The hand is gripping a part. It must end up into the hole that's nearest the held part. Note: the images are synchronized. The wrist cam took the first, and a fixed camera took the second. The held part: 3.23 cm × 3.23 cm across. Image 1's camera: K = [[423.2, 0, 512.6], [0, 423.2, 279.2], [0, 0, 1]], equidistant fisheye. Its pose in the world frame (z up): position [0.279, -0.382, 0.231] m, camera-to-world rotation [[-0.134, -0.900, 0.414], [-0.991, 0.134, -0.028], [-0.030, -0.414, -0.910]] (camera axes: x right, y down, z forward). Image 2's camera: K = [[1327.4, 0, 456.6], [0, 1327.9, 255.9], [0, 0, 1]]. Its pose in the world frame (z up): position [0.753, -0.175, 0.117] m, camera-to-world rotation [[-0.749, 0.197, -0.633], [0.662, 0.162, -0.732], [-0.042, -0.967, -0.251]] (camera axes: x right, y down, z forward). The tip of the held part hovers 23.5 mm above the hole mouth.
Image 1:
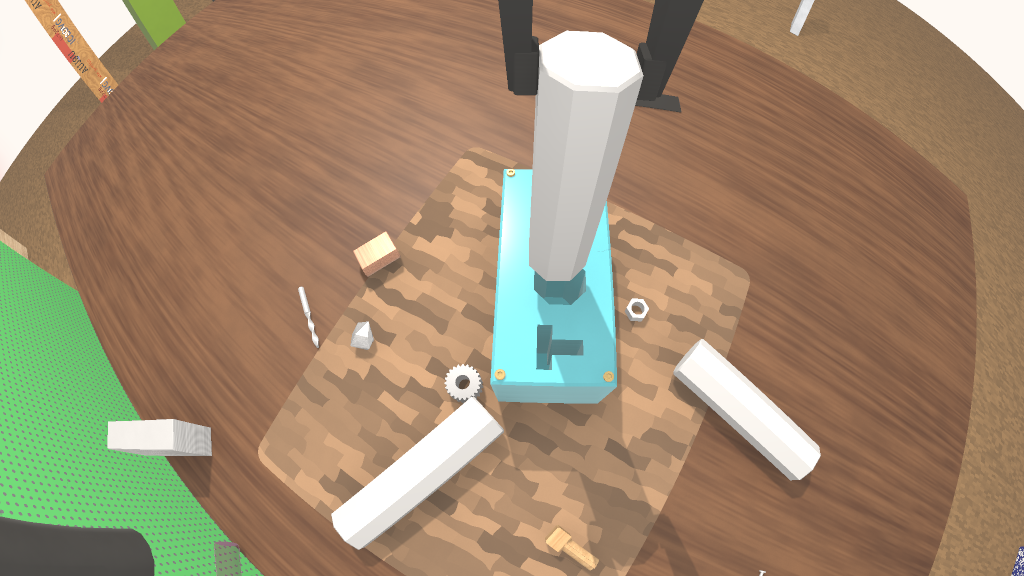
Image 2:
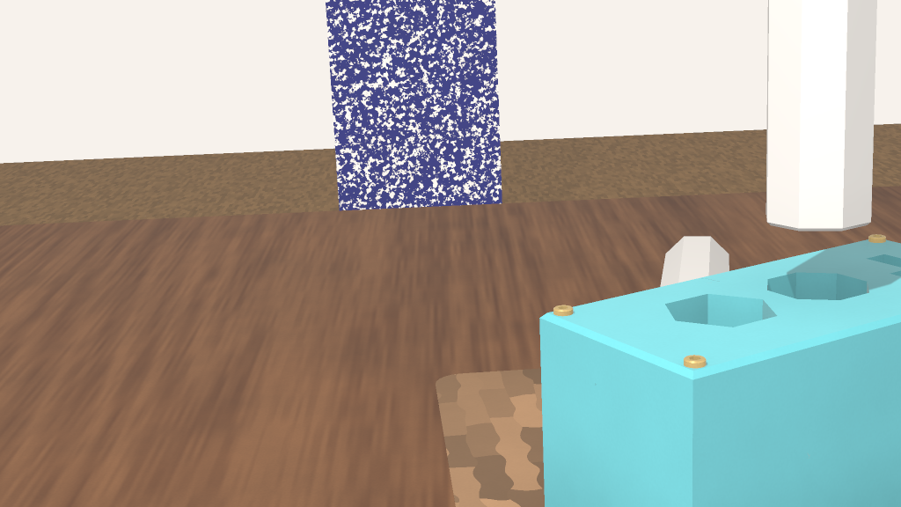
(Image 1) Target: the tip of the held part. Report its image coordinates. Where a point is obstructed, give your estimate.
[556, 256]

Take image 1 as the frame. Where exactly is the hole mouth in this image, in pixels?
[560, 280]

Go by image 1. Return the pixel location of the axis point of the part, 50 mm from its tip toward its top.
[565, 208]

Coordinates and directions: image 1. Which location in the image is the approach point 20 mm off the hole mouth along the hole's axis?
[562, 266]

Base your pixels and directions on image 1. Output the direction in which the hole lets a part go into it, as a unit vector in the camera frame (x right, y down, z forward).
[0.03, 0.41, 0.91]

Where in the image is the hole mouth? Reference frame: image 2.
[817, 285]

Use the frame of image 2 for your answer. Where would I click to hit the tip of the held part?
[817, 221]

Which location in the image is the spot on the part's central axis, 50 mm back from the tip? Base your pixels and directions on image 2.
[820, 67]

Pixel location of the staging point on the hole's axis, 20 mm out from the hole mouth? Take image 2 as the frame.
[819, 227]

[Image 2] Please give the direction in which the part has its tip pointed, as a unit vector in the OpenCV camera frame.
[0.04, 0.97, 0.23]

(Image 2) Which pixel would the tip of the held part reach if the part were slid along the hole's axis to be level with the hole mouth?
[815, 290]

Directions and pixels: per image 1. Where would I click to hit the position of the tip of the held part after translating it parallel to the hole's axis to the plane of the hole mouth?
[554, 273]

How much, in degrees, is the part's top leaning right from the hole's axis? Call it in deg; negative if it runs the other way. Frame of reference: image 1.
1.3

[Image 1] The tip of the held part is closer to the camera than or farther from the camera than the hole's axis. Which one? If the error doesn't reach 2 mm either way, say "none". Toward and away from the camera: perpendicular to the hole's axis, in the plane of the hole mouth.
Farther

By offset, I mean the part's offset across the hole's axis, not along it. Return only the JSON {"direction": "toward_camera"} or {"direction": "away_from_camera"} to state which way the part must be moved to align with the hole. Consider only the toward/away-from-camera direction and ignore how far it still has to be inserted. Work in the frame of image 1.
{"direction": "toward_camera"}

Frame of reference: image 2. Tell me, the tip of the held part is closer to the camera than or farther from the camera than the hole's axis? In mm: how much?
Closer, 6 mm

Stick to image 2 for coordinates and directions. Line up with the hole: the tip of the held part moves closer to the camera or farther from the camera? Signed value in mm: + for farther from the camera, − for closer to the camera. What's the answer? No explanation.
6
